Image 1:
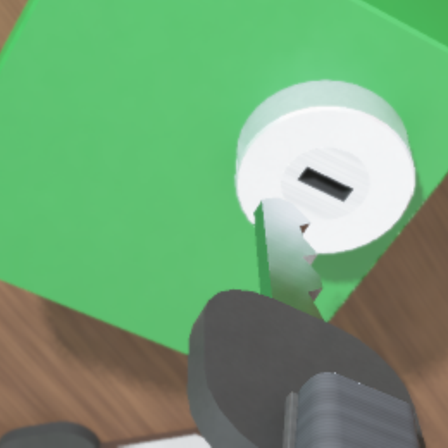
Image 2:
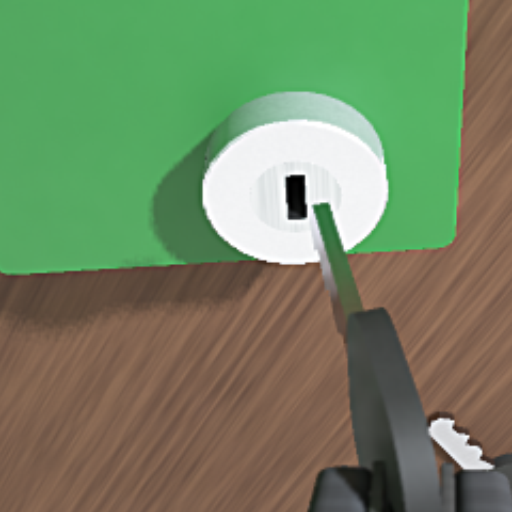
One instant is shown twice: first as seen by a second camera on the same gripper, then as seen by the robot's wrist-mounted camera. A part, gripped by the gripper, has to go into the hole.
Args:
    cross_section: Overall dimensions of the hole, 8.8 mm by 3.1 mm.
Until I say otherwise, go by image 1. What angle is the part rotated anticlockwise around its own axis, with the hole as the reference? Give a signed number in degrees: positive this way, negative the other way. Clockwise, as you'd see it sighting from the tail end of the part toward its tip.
0

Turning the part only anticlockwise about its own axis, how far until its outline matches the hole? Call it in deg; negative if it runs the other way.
0

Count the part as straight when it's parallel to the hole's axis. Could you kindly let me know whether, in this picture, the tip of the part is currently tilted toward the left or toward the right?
The tip is tilted toward the left.

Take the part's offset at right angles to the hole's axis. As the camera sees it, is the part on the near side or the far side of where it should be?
the near side

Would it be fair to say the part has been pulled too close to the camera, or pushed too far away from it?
pulled

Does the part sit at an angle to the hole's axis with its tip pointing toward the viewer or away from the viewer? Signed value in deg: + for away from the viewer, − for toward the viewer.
8

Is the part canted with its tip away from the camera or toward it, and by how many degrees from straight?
Tip away from the camera, 8°

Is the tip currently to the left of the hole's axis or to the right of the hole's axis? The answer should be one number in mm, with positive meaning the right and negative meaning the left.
-7

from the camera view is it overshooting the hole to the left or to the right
to the left
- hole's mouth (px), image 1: (325, 184)
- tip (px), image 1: (281, 207)
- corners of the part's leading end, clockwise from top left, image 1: (278, 196), (293, 204), (284, 217), (270, 209)
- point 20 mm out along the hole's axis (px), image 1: (332, 270)
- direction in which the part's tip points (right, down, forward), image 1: [-0.12, -0.33, 0.94]
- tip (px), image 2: (317, 213)
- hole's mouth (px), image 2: (296, 197)
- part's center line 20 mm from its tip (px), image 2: (348, 316)
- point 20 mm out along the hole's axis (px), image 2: (297, 290)
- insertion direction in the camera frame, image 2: [-0.12, -0.56, 0.82]
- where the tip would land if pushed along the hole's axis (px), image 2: (314, 144)
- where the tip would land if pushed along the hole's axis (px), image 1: (280, 143)
